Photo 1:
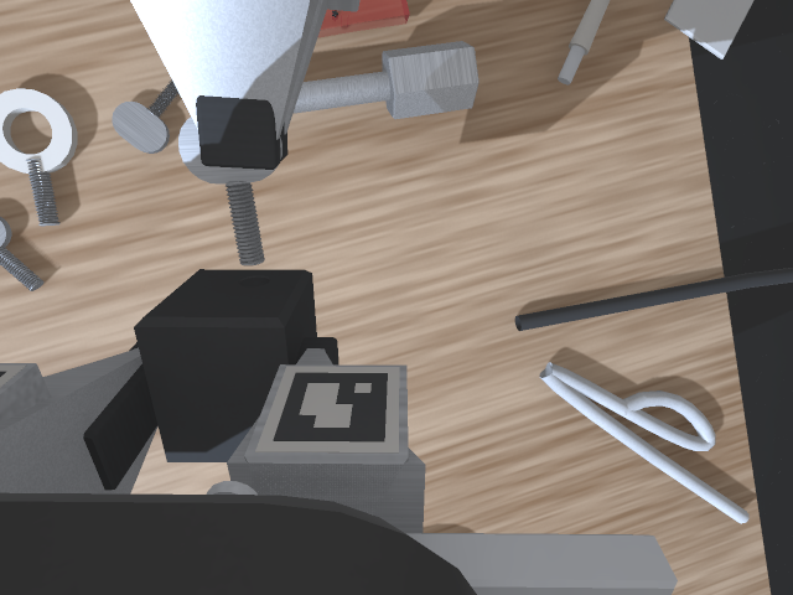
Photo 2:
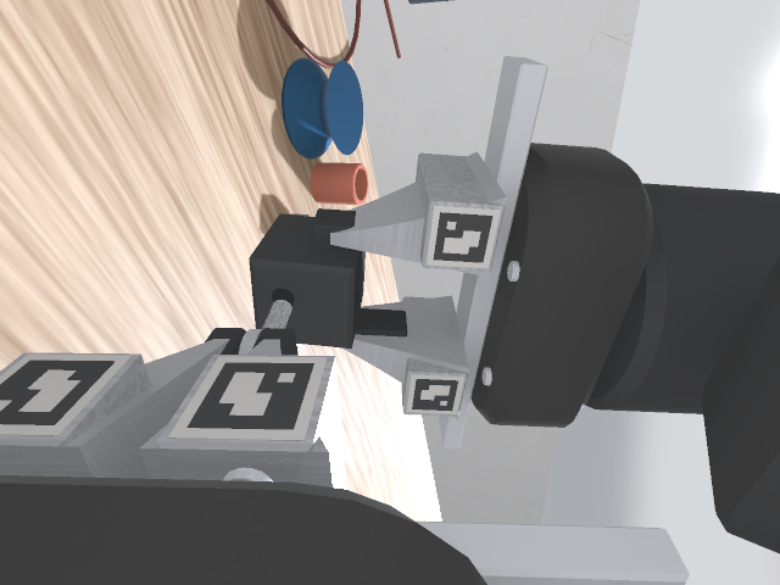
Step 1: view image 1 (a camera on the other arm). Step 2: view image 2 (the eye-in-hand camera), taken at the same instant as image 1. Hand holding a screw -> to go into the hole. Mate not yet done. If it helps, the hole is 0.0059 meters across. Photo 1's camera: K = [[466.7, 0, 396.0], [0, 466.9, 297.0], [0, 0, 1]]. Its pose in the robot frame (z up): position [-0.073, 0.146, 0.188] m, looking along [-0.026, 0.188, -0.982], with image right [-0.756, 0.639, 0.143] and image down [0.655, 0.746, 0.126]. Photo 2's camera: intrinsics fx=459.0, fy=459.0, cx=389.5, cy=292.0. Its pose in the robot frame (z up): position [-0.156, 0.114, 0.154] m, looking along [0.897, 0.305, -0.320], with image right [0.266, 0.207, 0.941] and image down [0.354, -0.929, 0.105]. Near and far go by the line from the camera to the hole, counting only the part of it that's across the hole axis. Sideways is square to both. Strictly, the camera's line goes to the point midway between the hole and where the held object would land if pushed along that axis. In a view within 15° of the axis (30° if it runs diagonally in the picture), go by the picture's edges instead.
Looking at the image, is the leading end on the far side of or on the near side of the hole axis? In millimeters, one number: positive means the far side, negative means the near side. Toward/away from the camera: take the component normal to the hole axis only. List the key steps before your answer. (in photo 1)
Photo 1: leading end at (252,262), hole at (254,281)
Photo 2: leading end at (282,307), hole at (282,298)
Let g be the gap along the axis, d the offset away from photo 1's camera, and s the offset to the right in photo 1
s ≈ 0.1 mm
In photo 1 it looks 3.8 mm out along the axis: 0.94 g + 0.34 d = 3.8
In photo 2 it looks 0.9 mm across the axis (right is positive): -0.74 d - 0.67 s = 0.9
Solving: g = 4.5 mm, d = -1.3 mm
Final answer: -1.3
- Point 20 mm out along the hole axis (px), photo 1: (241,181)
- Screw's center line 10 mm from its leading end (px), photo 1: (243,212)
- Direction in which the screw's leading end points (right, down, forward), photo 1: [0.05, 0.91, 0.40]
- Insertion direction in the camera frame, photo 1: [0.00, 0.92, 0.39]
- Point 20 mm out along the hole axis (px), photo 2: (259,346)
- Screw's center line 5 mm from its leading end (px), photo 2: (277,319)
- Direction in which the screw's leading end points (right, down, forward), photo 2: [0.05, -0.57, 0.82]
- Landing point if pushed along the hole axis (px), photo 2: (287,297)
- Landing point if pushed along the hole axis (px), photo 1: (255,283)
